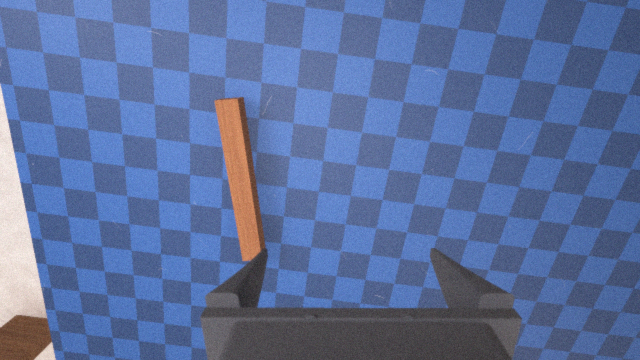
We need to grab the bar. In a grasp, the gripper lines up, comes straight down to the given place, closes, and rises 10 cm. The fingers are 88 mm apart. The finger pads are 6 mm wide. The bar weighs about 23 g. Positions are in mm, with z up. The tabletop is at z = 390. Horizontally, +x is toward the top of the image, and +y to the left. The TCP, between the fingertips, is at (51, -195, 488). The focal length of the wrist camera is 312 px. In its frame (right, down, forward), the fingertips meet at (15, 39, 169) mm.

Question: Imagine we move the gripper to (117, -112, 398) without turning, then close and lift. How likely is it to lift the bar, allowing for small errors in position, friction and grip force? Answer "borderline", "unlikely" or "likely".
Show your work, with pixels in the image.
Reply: Open fingertips: (175, 110) and (291, 108)
Their height above the table: 8 mm
Way in: clear.
The fingers overlap it by 9 mm from their tips.
Width at the pads: 16 mm
Once gripped, the pads press on it head-on.
Weight: about 23 g
Center of mass: (243, 183), 59 mm horizontally from the middle of where it's gripped
The pads can hold that.
Answer: likely

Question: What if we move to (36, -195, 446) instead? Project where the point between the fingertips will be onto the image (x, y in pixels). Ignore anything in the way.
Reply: (344, 238)

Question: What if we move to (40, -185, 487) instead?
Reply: (329, 269)
